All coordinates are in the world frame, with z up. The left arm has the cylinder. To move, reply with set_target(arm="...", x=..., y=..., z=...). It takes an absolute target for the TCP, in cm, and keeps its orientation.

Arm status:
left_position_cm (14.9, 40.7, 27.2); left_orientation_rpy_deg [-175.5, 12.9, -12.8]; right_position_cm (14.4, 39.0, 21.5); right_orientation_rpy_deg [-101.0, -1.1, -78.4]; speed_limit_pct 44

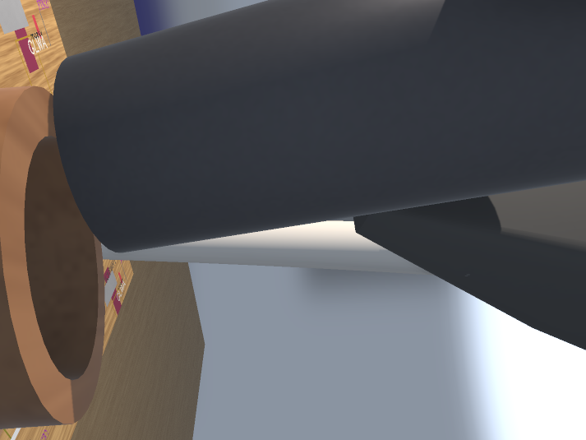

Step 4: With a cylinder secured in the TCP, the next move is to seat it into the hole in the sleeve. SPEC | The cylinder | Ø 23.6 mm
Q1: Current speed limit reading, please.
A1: 44%
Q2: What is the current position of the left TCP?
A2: (14.9, 40.7, 27.2)
